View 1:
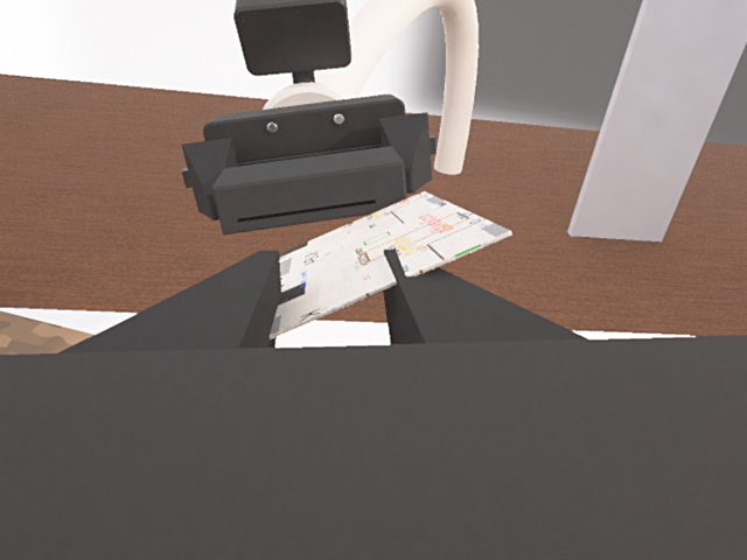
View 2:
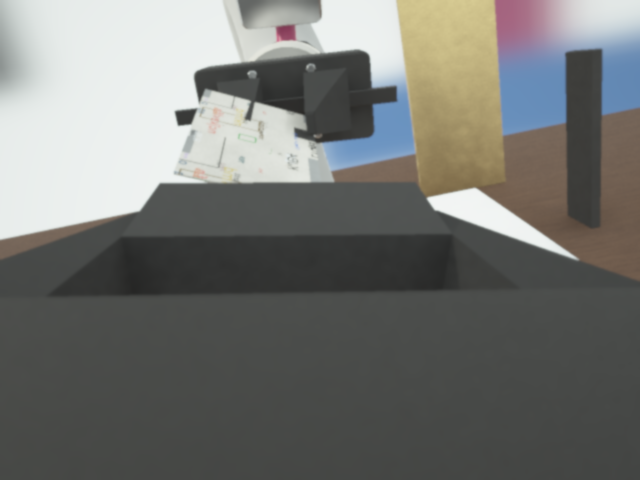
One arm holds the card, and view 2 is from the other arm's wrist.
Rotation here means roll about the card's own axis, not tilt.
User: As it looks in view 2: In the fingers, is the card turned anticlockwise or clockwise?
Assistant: Clockwise
